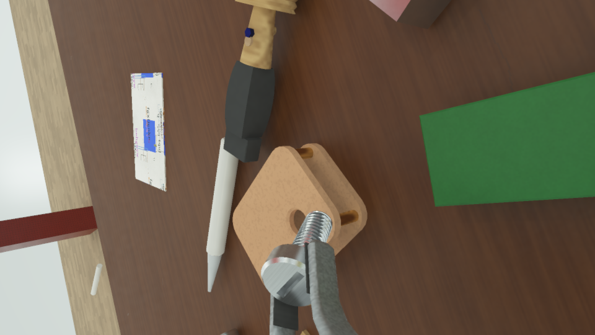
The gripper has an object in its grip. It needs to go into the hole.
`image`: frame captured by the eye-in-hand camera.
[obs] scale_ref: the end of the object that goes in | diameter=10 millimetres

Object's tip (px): (319, 221)
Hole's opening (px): (296, 222)
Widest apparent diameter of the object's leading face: 27 px
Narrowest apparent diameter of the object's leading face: 21 px
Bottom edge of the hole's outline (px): (300, 235)
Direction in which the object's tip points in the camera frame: [0.33, -0.49, 0.81]
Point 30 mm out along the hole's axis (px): (237, 239)
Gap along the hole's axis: 12.8 mm
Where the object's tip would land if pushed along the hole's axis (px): (342, 214)
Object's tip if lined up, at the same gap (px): (273, 229)
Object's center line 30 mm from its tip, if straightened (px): (251, 241)
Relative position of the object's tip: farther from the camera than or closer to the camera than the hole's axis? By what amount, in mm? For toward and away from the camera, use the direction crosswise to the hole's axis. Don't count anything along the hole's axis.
Closer, 26.3 mm
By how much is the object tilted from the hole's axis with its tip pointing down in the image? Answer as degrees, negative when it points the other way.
-29.2
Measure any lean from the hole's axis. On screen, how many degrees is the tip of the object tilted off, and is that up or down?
29.2°, up
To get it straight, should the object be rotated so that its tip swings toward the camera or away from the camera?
Toward the camera
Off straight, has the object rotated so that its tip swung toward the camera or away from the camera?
Away from the camera
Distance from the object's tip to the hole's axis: 26.4 mm
